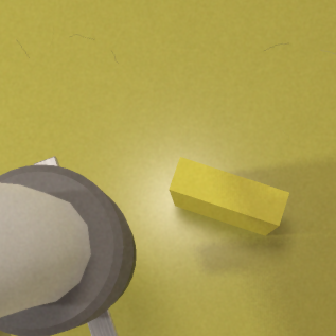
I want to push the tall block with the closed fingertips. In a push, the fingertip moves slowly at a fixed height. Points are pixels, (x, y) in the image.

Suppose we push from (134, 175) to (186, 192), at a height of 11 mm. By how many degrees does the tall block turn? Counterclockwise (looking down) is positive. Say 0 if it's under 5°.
0

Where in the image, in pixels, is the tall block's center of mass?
(226, 199)

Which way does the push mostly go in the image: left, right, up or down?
right
